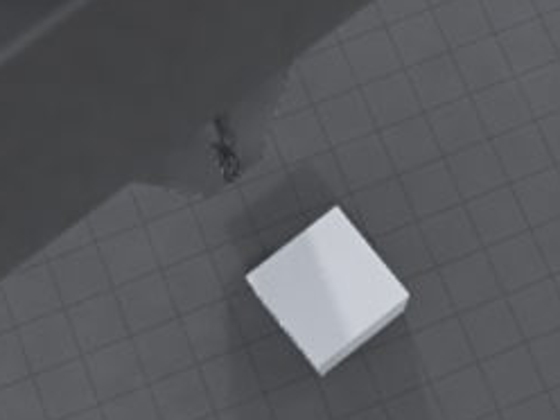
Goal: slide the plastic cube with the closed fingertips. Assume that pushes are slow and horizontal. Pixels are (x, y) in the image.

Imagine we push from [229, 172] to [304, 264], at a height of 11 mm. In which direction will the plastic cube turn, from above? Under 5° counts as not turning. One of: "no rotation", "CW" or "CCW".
no rotation
